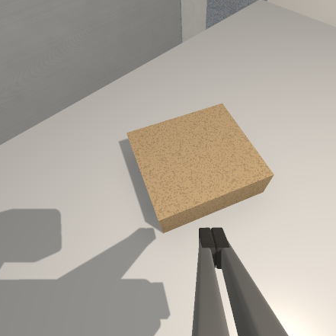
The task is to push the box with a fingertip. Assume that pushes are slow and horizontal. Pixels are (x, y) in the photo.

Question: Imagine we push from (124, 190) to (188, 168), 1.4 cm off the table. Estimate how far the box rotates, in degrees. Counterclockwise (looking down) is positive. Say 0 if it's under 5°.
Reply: 0

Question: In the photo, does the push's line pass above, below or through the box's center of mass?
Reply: Through it

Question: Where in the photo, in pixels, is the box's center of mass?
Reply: (195, 162)
